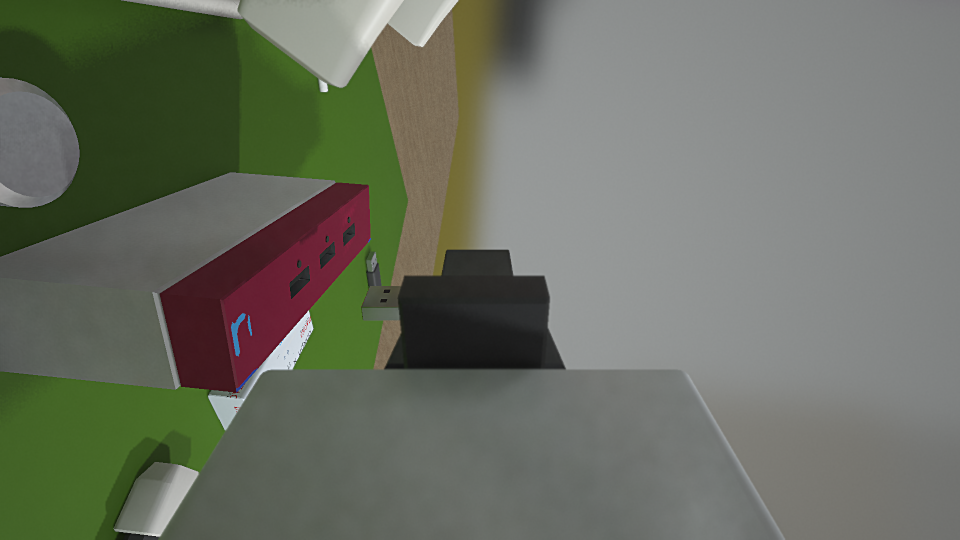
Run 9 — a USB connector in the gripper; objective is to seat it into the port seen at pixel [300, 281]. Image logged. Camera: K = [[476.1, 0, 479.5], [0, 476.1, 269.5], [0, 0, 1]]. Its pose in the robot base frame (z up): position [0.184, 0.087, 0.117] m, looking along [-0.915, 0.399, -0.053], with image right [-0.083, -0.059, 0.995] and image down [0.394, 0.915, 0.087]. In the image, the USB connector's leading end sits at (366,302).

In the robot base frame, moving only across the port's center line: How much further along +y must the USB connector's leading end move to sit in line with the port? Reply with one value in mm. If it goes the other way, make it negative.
-7
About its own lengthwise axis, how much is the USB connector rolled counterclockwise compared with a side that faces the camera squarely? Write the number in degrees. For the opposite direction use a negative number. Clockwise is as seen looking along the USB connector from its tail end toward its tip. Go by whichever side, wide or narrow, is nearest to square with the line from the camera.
32
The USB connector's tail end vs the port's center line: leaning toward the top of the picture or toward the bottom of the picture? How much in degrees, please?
5° up
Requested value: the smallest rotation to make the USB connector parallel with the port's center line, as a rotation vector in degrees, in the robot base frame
[-3, 5, 0]
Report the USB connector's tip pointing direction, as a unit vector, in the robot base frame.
[0.08, 0.06, -0.99]
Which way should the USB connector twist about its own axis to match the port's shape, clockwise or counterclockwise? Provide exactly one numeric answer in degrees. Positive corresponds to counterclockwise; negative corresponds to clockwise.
-4
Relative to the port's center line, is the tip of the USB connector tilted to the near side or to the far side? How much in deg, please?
3° to the near side
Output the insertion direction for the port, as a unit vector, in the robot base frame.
[0.00, 0.00, -1.00]
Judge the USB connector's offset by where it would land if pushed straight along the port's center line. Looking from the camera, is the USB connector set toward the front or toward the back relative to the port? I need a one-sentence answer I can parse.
It is set toward the back.
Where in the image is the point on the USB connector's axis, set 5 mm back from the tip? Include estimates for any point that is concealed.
(383,302)
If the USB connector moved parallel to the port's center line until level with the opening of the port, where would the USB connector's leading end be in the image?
(309,297)
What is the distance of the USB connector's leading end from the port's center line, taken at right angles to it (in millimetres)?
8
